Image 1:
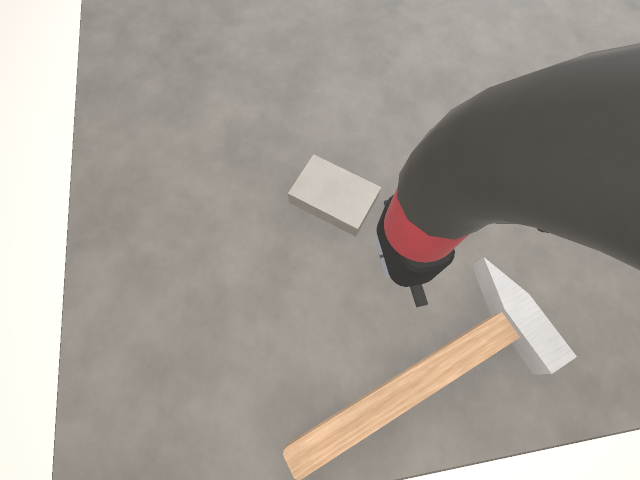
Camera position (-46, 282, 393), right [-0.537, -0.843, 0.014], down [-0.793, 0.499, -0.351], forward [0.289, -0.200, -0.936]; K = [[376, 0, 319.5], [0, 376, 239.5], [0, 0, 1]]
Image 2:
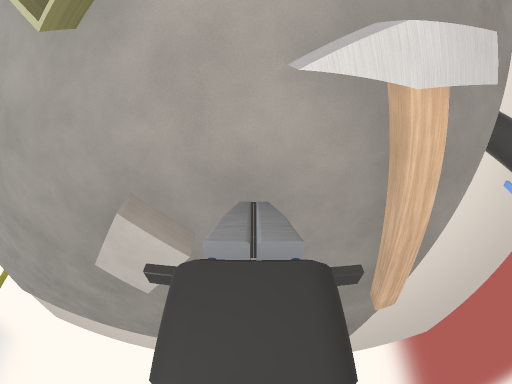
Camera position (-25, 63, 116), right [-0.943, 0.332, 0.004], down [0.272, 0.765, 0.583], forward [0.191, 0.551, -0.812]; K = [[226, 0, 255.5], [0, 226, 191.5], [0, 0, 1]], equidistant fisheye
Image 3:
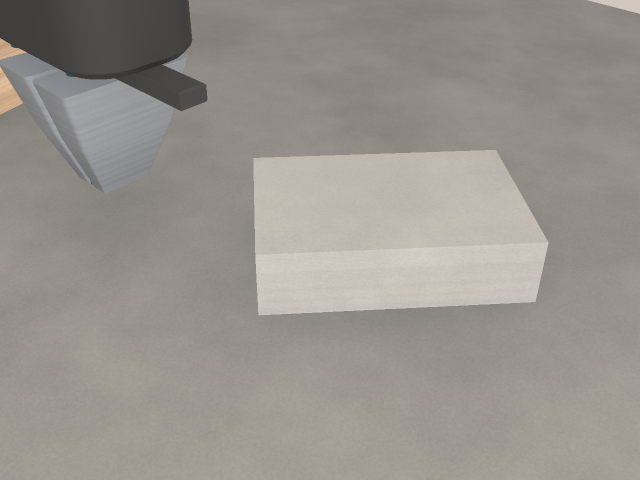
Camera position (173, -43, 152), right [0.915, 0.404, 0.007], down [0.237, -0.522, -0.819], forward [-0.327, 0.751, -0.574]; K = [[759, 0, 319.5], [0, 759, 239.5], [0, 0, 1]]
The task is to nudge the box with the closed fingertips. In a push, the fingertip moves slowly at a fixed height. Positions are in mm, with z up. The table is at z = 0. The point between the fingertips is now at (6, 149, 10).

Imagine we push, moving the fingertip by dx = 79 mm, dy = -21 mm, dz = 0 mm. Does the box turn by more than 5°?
Yes

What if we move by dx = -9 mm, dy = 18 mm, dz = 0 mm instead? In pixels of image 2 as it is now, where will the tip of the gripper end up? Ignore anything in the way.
(276, 228)

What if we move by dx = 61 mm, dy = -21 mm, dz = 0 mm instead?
(157, 212)
